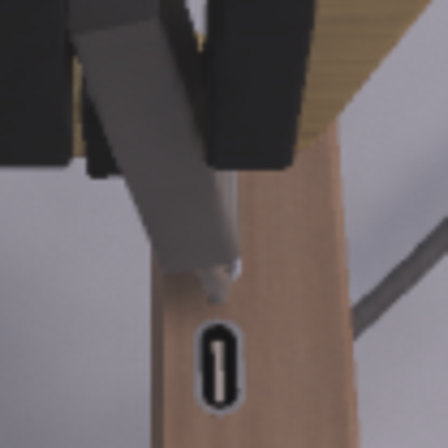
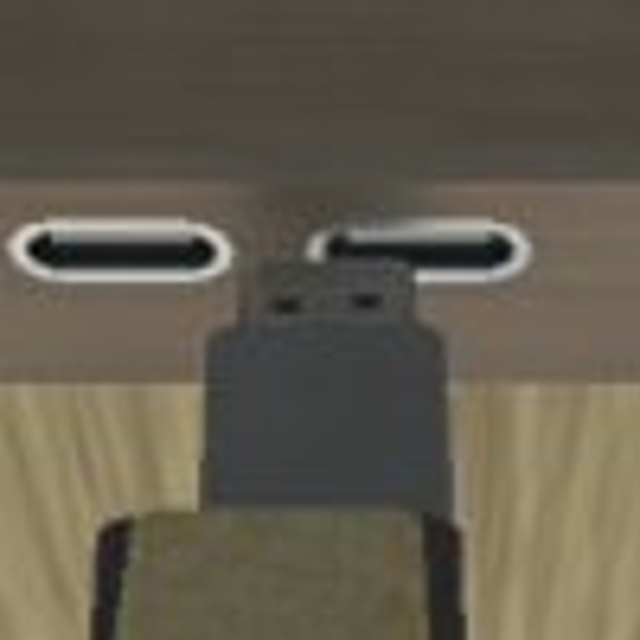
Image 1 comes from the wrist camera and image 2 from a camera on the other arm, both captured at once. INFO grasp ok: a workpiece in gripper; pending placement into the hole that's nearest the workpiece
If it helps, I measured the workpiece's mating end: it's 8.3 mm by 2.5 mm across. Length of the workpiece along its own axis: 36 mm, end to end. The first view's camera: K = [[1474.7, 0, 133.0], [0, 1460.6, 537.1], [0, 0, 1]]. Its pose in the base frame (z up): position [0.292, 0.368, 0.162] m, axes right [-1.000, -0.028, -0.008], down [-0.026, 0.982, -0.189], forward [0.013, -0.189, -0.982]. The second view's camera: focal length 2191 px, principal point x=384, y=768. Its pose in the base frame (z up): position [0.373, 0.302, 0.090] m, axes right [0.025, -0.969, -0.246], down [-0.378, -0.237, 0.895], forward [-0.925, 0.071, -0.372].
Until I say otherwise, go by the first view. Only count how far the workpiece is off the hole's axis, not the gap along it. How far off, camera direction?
4.3 mm too close to the camera.

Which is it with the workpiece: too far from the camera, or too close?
Too close to the camera, 4.3 mm.

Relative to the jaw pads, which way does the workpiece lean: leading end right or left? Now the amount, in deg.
Right, 15 deg

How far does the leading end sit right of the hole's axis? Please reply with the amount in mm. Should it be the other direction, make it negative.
0.3

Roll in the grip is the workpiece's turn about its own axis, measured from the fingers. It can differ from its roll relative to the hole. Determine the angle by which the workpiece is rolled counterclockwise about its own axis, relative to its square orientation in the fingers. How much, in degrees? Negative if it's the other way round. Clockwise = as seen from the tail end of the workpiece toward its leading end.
0

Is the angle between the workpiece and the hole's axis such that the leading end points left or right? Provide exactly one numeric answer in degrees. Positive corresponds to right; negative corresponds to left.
15

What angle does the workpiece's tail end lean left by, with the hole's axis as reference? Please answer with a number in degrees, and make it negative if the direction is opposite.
15

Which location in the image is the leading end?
x=217, y=270

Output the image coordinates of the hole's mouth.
x=216, y=242

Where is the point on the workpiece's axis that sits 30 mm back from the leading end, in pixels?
x=136, y=40

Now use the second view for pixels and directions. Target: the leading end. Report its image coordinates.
x=327, y=276

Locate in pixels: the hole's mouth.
x=419, y=250

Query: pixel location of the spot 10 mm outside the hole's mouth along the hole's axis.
x=420, y=435

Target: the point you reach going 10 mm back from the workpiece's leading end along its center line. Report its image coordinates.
x=327, y=427

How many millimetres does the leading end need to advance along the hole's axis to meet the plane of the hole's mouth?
1.5 mm

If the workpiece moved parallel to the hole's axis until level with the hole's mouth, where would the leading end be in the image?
x=327, y=250

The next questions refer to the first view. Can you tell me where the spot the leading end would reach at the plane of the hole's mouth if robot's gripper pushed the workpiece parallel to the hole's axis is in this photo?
x=216, y=279
